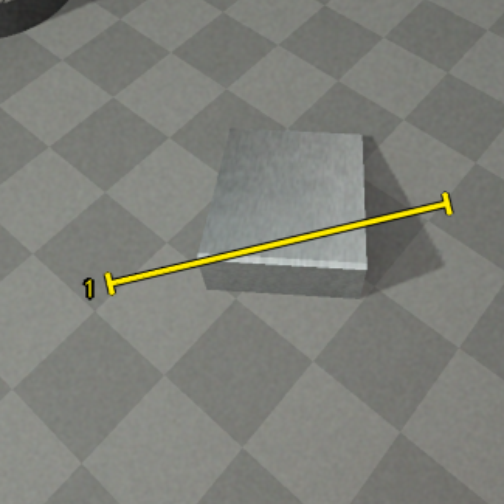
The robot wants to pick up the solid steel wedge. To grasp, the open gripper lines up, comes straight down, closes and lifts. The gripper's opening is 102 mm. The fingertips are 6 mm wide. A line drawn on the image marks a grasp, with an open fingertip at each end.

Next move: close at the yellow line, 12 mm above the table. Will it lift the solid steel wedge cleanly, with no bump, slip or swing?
Yes
